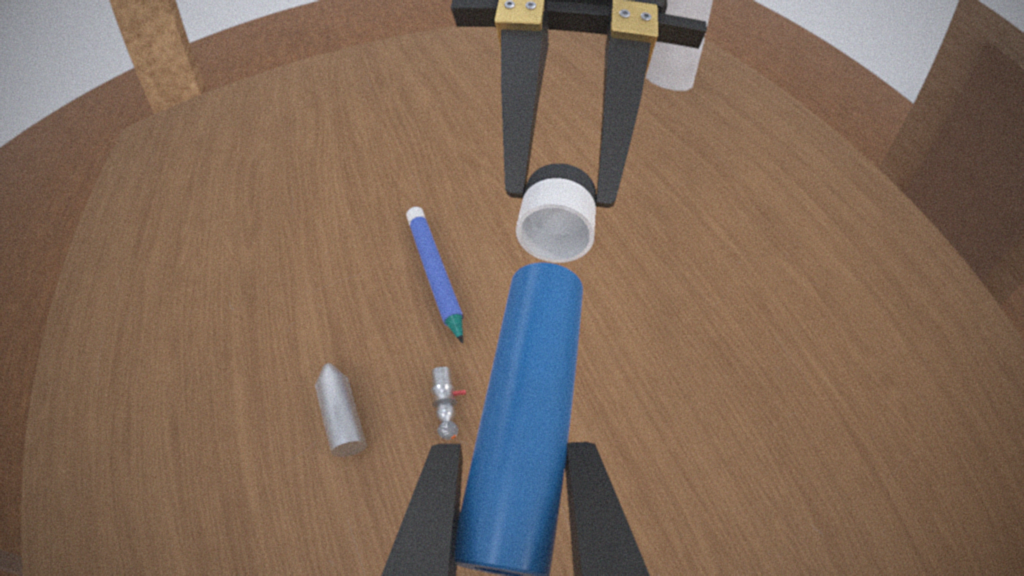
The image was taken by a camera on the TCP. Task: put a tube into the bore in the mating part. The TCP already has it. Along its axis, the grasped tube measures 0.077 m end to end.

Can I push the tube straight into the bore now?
Yes. It's lined up and straight, so slide it straight in.
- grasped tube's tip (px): [546, 287]
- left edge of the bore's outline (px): [520, 230]
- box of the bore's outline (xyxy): [520, 207, 589, 259]
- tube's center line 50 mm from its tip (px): [519, 455]
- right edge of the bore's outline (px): [589, 240]
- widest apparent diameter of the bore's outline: 69 px
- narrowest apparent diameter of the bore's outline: 51 px
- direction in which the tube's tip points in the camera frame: [0.16, -0.75, 0.64]
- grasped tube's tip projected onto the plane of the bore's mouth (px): [554, 235]
